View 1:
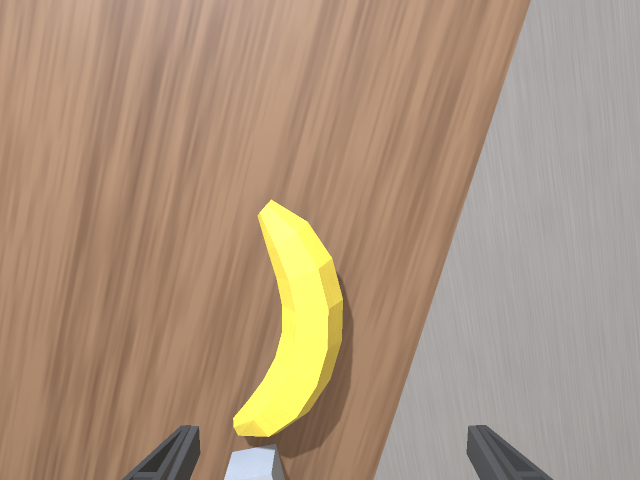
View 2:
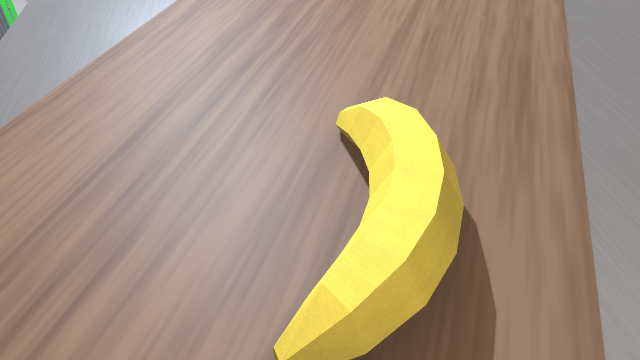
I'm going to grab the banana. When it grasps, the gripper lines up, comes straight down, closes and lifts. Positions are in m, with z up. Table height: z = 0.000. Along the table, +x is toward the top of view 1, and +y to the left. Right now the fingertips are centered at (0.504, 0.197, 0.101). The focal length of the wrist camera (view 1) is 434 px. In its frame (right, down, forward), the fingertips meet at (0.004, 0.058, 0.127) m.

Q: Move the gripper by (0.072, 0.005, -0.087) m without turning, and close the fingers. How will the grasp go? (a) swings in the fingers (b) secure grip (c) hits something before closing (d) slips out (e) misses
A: e

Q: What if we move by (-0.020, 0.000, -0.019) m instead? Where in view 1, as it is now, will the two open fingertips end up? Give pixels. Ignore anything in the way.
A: (217, 457) and (444, 457)

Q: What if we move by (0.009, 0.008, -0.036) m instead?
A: (204, 358) and (415, 358)

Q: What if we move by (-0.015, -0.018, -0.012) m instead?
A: (268, 458) and (508, 458)
